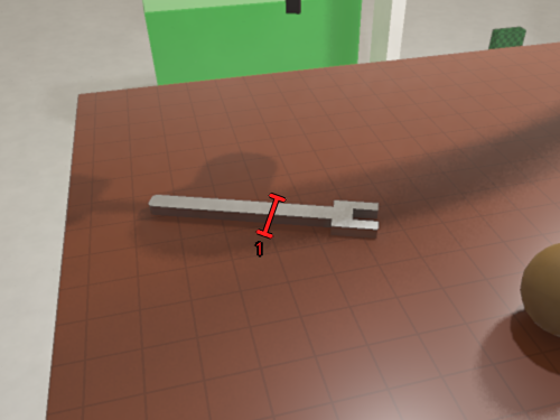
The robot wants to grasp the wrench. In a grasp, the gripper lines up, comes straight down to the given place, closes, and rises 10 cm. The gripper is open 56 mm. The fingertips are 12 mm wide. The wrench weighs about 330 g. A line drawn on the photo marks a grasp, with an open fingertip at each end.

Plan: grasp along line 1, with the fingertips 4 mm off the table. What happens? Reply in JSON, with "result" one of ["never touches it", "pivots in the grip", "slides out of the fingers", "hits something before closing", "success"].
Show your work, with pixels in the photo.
Open fingertips: [264, 233] and [277, 197]
Way in: clear.
The fingers overlap it by 6 mm from their tips.
Width at the pads: 17 mm
Once gripped, the pads press on it head-on.
Weight: about 330 g
Center of mass: [272, 213], 2 mm horizontally from the middle of where it's gripped
The pads can hold that.
Answer: {"result": "success"}
